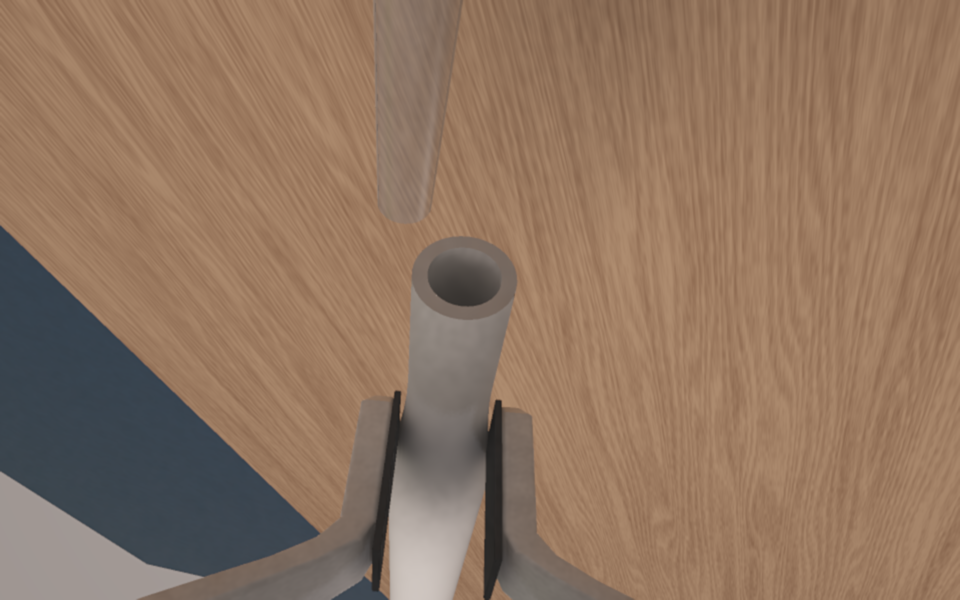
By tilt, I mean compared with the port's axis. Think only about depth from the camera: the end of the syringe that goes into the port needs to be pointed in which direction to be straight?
Toward the camera

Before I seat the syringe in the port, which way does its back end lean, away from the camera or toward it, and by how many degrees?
Toward the camera, by 2 degrees.

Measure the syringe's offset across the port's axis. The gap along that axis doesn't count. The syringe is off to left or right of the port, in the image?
Left

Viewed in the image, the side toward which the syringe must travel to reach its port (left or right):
Right

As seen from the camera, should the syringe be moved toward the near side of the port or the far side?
far

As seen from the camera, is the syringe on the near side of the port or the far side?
near

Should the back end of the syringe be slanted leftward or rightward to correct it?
It should be slanted leftward.

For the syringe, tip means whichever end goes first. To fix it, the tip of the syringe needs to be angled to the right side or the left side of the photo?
It needs to be angled to the right side.
